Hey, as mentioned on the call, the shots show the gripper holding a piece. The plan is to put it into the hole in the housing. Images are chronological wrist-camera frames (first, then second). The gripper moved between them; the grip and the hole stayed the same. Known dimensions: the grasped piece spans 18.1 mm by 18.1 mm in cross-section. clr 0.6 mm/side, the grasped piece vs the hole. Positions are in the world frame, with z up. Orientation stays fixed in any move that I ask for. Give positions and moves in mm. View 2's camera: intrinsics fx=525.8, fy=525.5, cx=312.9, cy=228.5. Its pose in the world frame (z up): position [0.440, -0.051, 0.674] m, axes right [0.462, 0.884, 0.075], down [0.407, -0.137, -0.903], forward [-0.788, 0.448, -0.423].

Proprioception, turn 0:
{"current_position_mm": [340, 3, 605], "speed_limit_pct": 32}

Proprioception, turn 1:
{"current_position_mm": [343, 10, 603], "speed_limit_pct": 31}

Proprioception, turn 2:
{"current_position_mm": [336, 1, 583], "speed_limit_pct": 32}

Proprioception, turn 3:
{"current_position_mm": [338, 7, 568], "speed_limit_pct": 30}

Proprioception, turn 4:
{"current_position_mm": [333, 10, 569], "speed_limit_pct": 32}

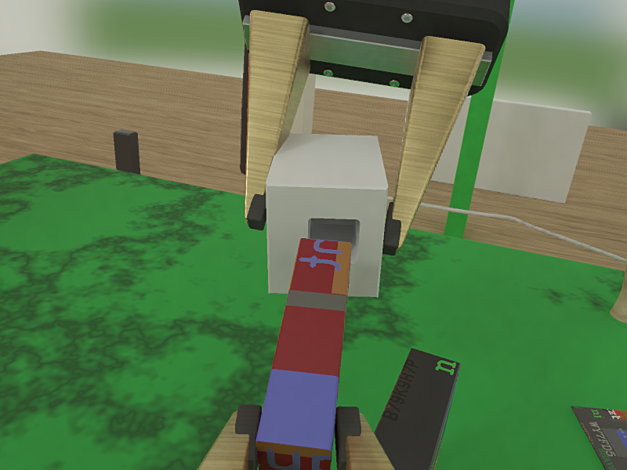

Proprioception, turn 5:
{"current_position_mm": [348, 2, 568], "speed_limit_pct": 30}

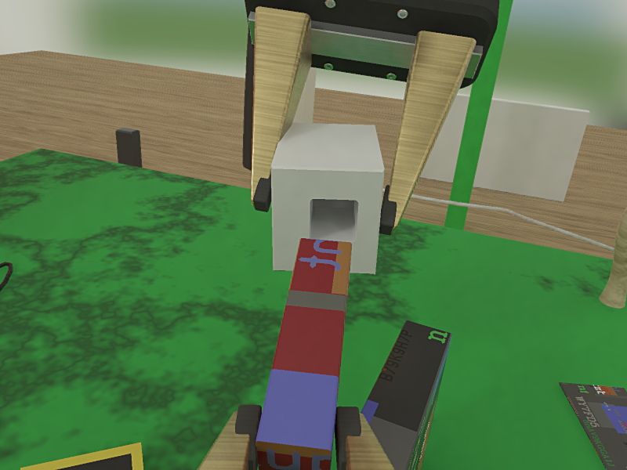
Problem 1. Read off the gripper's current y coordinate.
2
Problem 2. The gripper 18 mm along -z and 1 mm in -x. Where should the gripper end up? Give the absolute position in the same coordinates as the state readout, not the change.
[347, 2, 550]
